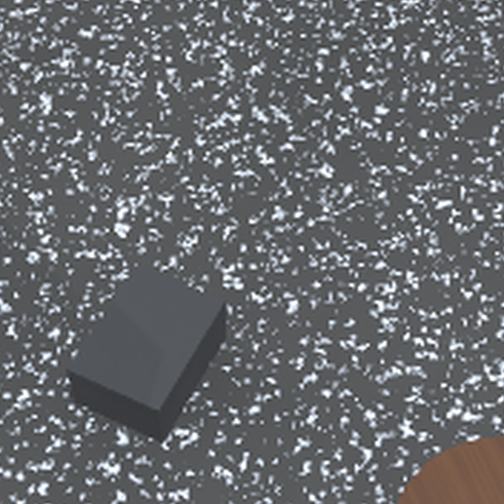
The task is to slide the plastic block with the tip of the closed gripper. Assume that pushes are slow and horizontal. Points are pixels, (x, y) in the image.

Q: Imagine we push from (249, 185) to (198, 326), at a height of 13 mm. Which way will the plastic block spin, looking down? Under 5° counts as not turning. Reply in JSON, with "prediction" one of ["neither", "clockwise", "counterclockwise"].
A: {"prediction": "clockwise"}
